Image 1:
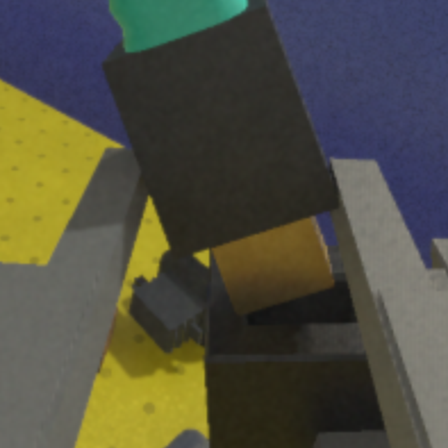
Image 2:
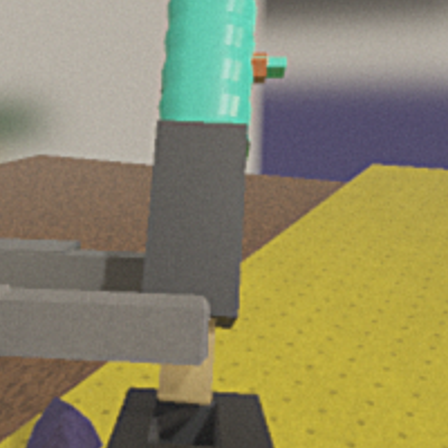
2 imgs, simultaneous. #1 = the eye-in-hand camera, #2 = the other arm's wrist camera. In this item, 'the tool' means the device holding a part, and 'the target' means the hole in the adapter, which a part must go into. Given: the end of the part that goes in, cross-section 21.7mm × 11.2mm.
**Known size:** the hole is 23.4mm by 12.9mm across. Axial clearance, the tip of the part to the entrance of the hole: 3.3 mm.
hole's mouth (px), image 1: [300, 297]
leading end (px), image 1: [284, 284]
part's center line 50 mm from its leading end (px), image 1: [204, 68]
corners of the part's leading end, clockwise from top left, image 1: [240, 281], [326, 254], [333, 287], [239, 315]
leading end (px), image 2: [185, 399]
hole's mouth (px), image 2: [185, 419]
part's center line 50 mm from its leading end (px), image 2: [199, 190]
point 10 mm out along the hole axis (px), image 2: [187, 375]
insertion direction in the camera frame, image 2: [-0.03, 1.00, 0.07]
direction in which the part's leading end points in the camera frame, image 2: [-0.08, 0.97, -0.22]
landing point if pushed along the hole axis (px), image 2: [185, 414]
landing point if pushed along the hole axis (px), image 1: [285, 298]
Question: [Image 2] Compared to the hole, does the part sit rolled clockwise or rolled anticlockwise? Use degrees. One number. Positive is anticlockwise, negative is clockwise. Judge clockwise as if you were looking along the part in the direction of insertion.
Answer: -1
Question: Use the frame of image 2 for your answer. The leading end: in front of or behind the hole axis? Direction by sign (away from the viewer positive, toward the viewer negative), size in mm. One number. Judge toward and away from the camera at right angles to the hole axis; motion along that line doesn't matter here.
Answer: 3.3
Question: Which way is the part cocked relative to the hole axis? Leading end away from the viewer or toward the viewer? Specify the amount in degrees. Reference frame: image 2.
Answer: toward, 17°
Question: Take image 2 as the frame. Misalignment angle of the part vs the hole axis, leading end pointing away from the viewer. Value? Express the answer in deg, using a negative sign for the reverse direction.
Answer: -17
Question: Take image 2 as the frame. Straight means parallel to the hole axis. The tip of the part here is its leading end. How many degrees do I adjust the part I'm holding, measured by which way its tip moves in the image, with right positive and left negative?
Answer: 2°
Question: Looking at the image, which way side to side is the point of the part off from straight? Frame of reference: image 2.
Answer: Left
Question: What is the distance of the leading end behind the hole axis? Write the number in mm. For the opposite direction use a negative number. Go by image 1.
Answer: -0.4
